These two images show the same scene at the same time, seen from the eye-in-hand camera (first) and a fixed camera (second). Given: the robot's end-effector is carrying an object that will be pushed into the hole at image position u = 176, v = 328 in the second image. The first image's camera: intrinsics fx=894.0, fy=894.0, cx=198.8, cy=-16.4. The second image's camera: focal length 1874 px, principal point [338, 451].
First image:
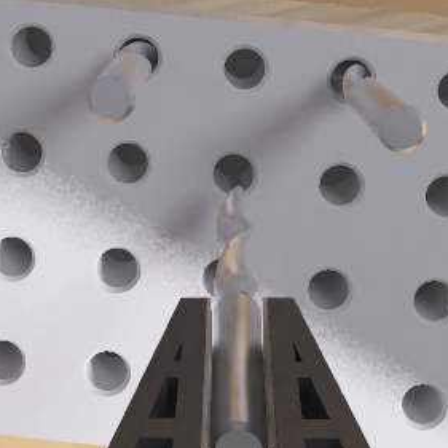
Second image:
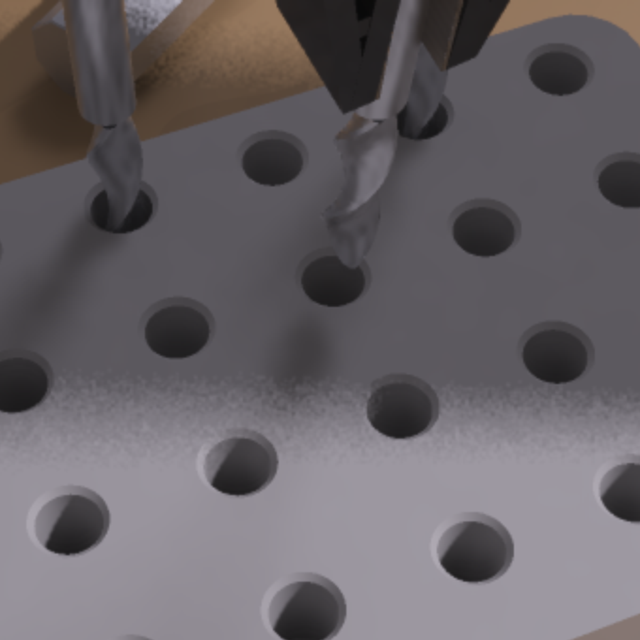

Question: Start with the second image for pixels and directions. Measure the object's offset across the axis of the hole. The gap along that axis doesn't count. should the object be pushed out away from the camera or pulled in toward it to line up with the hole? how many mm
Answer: pulled in toward the camera, 6 mm
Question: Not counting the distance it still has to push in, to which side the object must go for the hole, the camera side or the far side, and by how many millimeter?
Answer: To the camera side, 6 mm.
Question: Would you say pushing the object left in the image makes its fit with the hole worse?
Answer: No
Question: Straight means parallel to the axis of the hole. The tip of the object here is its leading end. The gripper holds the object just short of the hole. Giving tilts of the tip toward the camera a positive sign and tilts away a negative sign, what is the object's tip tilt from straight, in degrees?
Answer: -11°
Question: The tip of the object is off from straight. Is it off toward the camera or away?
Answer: away
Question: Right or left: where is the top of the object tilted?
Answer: right
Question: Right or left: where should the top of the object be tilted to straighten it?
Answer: left
